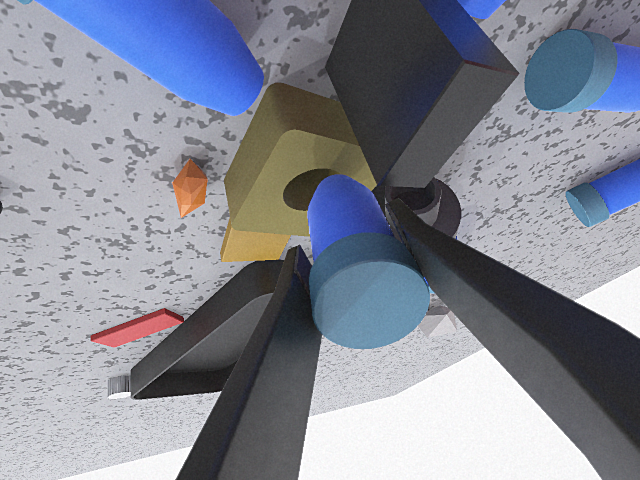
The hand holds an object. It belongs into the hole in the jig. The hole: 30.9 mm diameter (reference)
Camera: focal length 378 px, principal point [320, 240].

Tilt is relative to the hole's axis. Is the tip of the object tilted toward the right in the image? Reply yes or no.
yes
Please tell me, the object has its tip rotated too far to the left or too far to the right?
Too far to the right.
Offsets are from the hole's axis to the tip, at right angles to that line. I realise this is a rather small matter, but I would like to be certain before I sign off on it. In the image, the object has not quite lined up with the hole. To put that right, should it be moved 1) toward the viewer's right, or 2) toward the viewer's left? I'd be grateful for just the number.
2
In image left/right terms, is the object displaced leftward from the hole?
No
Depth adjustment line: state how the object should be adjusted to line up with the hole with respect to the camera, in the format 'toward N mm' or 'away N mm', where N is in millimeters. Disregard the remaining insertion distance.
away 2.5 mm
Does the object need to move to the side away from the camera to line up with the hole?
Yes
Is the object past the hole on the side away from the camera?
No
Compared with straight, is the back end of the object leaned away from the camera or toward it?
Toward the camera
